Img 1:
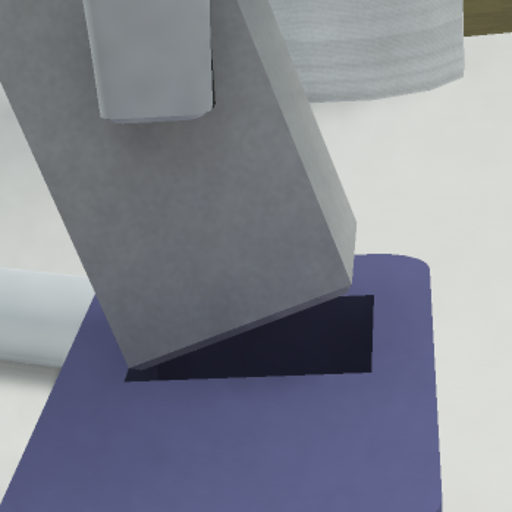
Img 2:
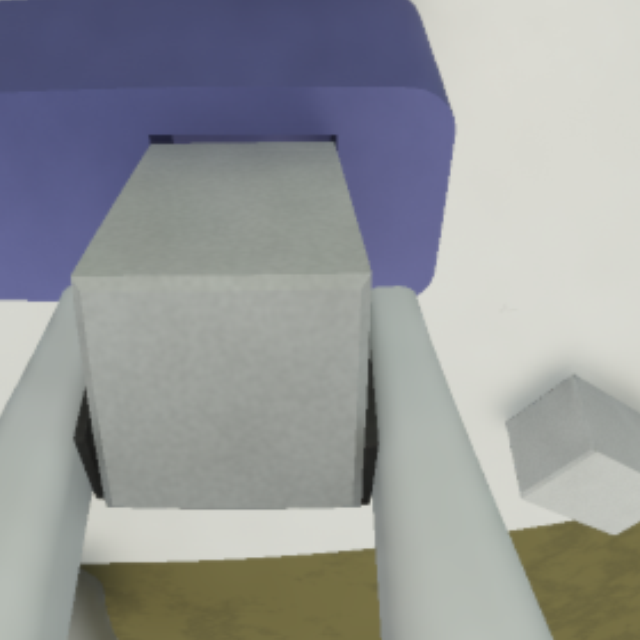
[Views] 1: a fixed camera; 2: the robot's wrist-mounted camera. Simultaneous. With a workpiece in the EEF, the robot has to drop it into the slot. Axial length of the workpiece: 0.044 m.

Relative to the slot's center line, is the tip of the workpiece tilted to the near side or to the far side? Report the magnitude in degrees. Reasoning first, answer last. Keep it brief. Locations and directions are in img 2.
If it were straight, the workpiece would be seen about 39° from end-on
It's seen about 20° from end-on
Its tail end leans 39 - 20 = 19° to the near side, so its tip points to the far side
So: Far side, 19°
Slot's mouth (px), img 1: (254, 336)
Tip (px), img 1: (250, 300)
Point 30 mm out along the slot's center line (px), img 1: (236, 51)
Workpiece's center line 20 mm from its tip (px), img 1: (176, 123)
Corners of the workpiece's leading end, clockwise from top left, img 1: (166, 306), (351, 235), (346, 293), (141, 370)
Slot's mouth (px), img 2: (245, 209)
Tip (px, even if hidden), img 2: (244, 226)
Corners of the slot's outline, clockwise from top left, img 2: (148, 135), (337, 134), (332, 275), (167, 274)
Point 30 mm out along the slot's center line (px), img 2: (232, 375)
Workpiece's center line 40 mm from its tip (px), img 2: (227, 383)
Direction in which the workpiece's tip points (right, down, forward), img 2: [-0.03, -0.35, 0.94]
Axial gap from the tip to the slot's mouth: 4.0 mm
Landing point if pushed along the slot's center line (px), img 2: (245, 208)
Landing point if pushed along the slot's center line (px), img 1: (253, 336)
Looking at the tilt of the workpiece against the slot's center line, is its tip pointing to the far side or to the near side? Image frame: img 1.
Near side
